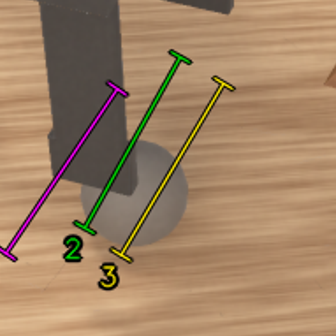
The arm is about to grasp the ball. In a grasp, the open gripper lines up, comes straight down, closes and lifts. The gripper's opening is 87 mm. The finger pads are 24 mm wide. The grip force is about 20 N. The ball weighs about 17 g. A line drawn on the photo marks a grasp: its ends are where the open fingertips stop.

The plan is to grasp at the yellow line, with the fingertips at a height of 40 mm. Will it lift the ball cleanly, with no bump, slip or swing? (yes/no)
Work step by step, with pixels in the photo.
Open fingertips: [121, 255] and [223, 83]
Way in: clear.
Between the pads: nothing. They close 3 mm short of it.
Answer: no
